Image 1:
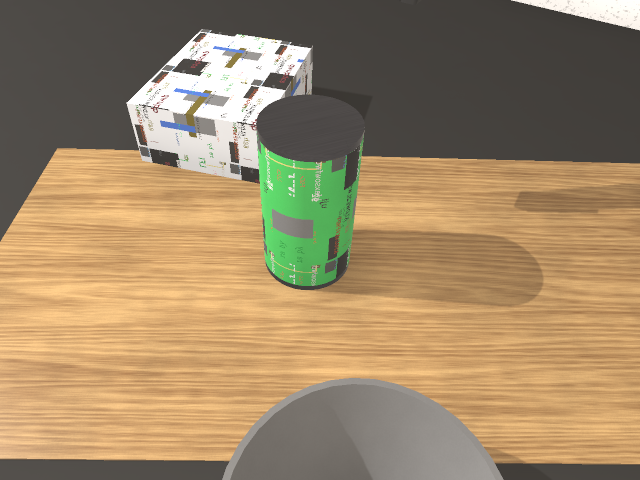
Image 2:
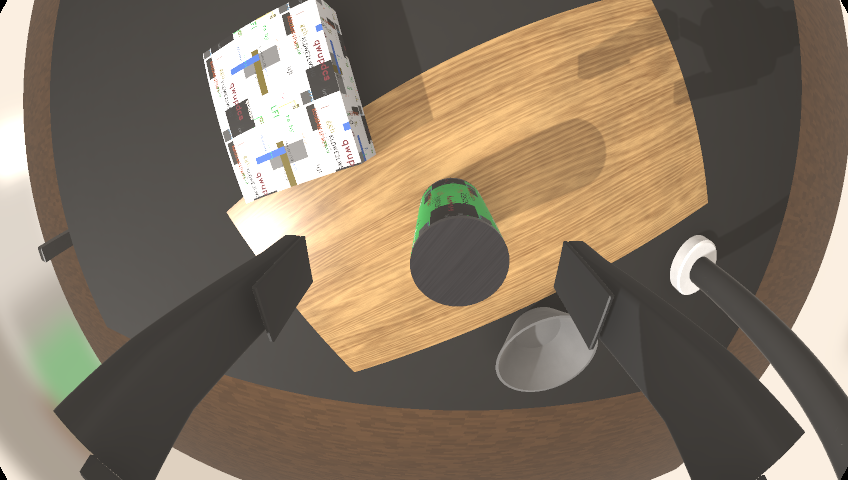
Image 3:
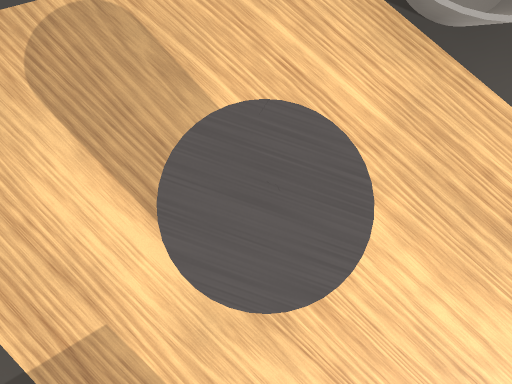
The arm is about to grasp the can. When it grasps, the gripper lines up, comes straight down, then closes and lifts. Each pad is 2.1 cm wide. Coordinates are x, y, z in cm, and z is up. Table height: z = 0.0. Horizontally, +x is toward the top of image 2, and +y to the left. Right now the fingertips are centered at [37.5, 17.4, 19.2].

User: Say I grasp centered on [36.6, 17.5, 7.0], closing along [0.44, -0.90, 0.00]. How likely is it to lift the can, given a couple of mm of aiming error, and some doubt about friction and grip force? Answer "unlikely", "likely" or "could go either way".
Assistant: unlikely
